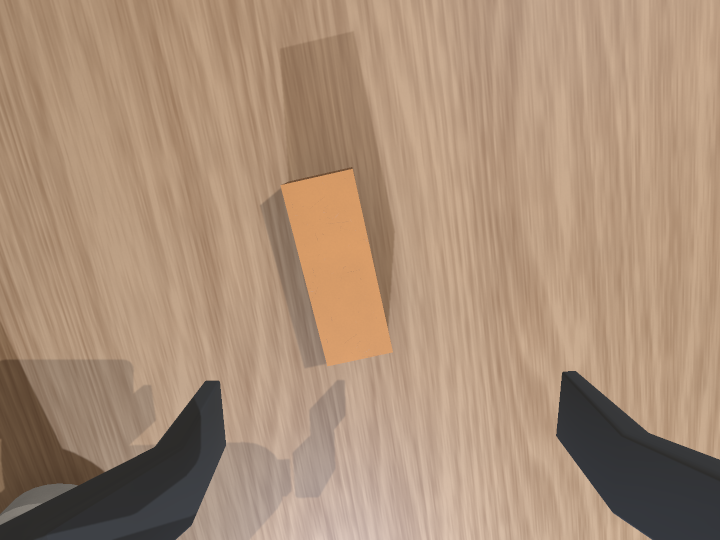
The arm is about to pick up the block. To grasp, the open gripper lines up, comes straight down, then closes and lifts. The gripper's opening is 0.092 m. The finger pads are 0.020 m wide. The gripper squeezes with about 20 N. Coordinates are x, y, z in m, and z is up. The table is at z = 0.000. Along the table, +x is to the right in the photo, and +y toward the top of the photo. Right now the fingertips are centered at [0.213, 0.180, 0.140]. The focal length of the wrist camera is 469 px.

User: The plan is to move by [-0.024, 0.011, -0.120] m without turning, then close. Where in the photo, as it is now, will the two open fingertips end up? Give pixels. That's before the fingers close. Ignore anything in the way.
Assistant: [237, 269] and [415, 265]

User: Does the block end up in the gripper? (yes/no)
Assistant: yes

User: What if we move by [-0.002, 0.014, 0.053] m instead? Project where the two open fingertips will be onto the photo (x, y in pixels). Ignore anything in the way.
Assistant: [117, 515] and [703, 498]

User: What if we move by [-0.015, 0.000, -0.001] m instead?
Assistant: [169, 411] and [503, 402]
